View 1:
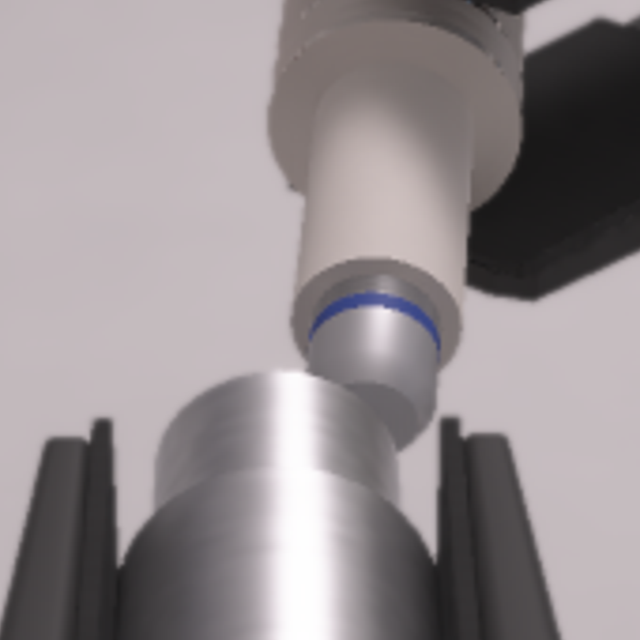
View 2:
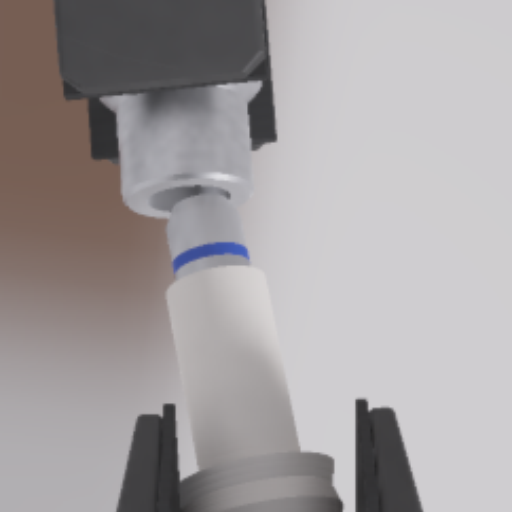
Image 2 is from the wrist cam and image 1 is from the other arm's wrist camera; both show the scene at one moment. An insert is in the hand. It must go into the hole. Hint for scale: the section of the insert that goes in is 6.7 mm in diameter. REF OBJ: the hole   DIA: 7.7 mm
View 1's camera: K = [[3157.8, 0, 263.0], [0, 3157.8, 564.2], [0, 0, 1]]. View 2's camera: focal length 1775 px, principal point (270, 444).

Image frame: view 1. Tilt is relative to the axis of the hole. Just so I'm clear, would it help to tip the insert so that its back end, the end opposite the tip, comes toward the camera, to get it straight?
No
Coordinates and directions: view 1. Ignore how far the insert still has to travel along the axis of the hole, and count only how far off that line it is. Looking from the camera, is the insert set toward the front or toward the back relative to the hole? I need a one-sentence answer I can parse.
It is set toward the front.
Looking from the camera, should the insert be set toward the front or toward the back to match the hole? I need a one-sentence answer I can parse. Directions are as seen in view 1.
It should be set toward the back.
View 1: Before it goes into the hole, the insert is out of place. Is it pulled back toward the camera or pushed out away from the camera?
Pulled back
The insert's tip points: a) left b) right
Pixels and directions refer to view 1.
a
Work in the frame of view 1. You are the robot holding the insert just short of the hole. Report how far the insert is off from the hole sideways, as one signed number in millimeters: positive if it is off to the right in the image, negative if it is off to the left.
+4.6 mm
